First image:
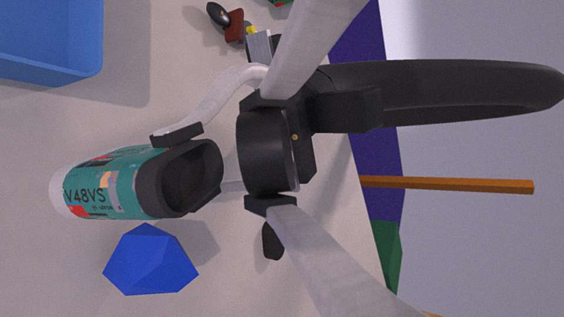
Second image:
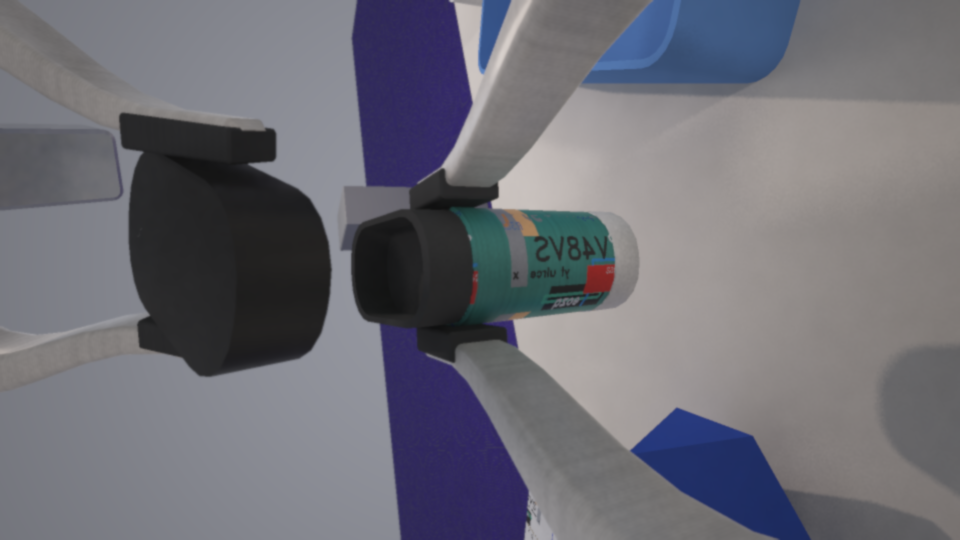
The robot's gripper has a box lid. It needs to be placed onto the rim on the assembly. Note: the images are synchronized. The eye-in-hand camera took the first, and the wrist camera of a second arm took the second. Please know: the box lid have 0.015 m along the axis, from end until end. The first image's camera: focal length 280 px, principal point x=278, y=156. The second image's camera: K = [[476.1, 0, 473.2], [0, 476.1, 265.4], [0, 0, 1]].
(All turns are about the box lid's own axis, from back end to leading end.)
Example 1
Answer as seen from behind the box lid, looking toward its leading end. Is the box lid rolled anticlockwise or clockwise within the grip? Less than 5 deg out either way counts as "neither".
neither
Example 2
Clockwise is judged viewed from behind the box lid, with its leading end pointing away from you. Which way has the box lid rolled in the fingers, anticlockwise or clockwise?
clockwise
